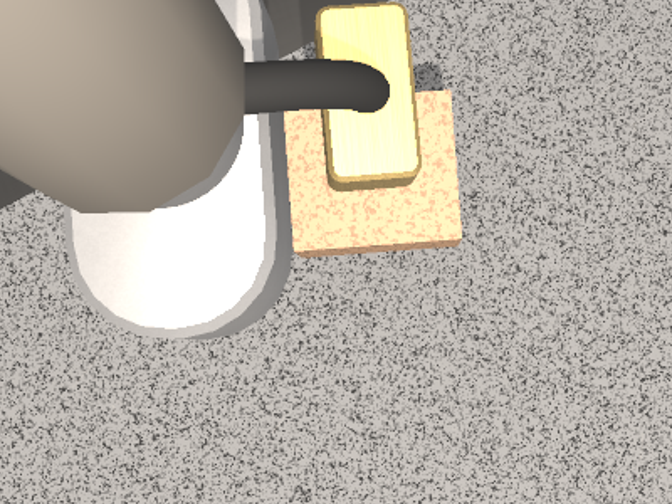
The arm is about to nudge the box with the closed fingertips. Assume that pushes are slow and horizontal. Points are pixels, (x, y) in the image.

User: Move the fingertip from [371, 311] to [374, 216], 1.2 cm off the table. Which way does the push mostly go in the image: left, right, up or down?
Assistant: up

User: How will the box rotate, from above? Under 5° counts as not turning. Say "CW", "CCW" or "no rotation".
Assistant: no rotation
